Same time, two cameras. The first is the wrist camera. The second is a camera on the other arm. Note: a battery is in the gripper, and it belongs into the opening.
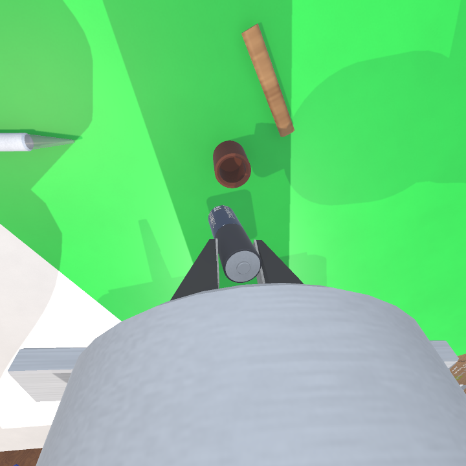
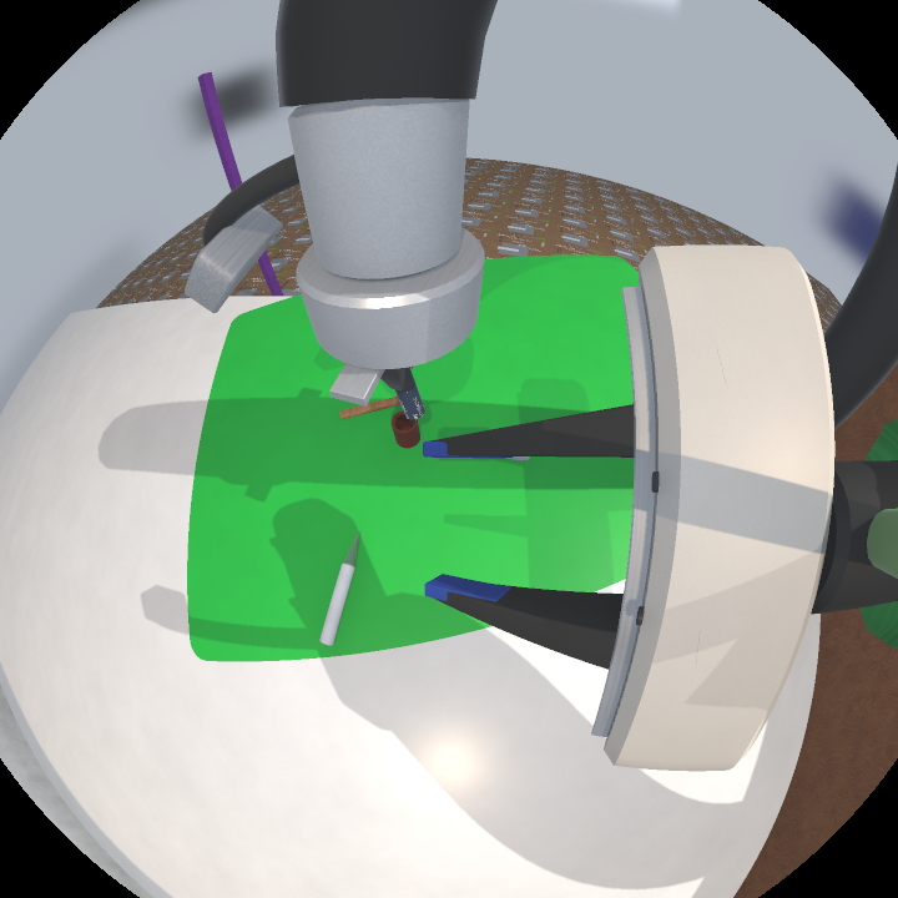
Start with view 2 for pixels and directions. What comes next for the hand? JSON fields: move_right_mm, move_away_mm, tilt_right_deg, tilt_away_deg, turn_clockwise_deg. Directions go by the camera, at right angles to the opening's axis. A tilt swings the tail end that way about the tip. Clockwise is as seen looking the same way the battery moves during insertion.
{"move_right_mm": -9.5, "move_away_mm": 14.1, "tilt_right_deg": 8, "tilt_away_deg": -10, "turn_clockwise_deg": 0}
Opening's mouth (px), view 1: (232,171)
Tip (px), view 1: (221,217)
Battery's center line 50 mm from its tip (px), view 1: (243,266)
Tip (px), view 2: (415,412)
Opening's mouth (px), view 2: (404,421)
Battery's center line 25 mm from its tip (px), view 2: (405,386)
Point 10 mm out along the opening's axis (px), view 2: (402,413)
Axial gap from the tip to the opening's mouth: 26.8 mm
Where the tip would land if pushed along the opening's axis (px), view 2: (419,433)
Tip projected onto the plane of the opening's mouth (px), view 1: (218,194)
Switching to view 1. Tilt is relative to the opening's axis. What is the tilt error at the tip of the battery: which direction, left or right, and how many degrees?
Left, 7°
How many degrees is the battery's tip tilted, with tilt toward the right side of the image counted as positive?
-7°
